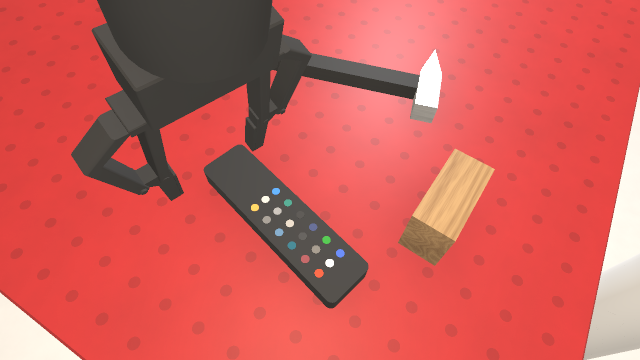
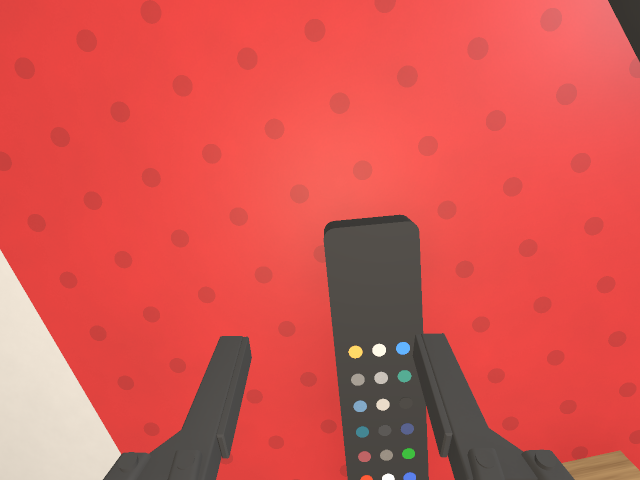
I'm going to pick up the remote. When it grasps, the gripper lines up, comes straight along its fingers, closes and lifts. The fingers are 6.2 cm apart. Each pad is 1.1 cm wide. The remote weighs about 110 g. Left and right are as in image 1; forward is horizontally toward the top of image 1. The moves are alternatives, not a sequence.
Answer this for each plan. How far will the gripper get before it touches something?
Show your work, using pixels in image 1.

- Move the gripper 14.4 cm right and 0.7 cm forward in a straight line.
Path of the gripper's tip: (215, 166) to (396, 162)
Height above the table: 6.1 cm to 6.1 cm
Nothing is in the way.
Answer: All the way

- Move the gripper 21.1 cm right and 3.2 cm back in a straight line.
Path of the gripper's tip: (215, 166) to (489, 206)
Height above the table: 6.1 cm to 6.1 cm
Nothing is in the way.
Answer: All the way
